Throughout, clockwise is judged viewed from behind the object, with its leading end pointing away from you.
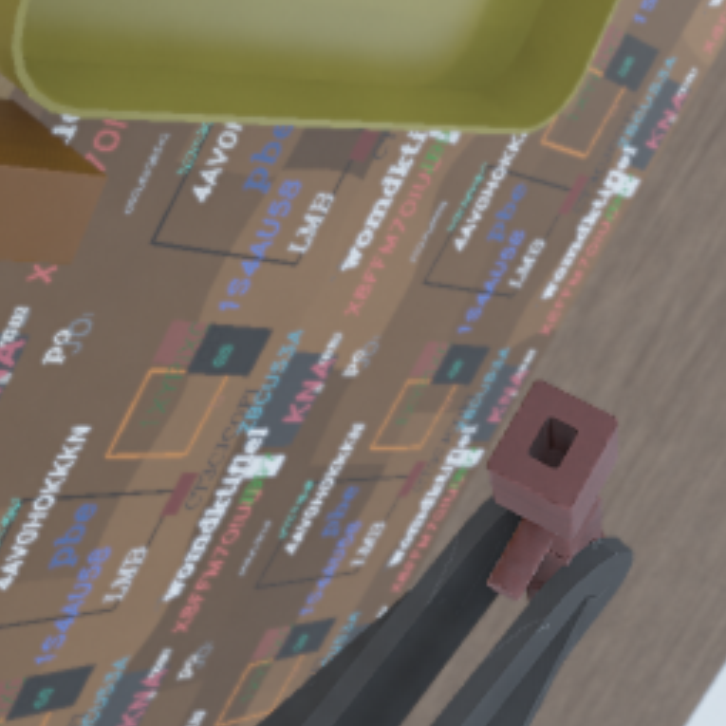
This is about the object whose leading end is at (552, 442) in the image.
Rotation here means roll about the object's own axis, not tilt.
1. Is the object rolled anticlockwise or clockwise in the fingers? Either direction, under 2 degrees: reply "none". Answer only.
clockwise

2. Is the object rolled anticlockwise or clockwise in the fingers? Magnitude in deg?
16.7 degrees clockwise
